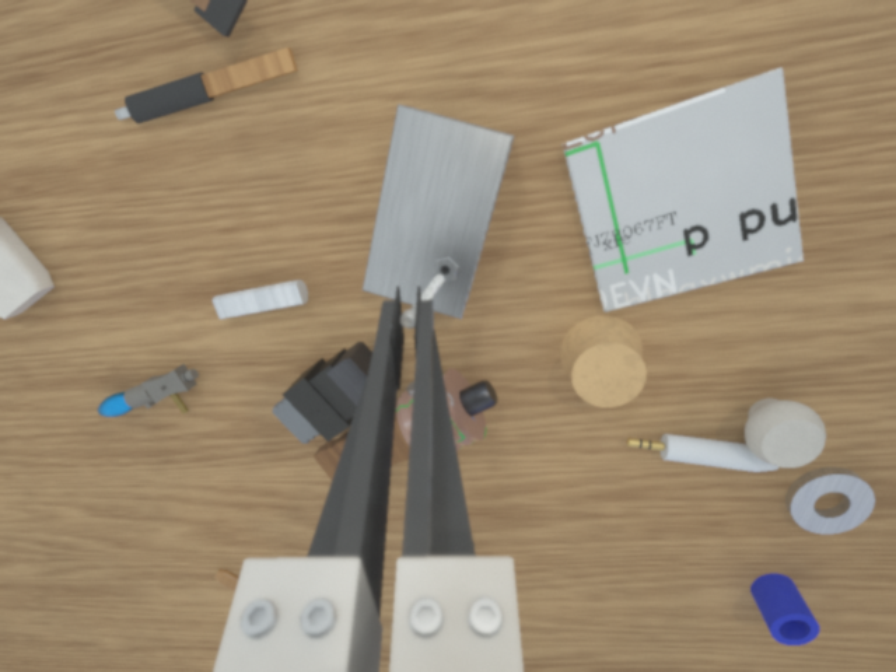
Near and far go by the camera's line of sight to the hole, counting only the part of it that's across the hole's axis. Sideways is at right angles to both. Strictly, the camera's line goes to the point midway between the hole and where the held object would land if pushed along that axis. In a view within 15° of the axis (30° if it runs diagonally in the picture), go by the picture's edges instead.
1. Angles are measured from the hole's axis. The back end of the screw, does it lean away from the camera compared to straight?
Yes

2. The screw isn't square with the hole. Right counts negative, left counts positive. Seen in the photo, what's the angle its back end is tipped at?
4°
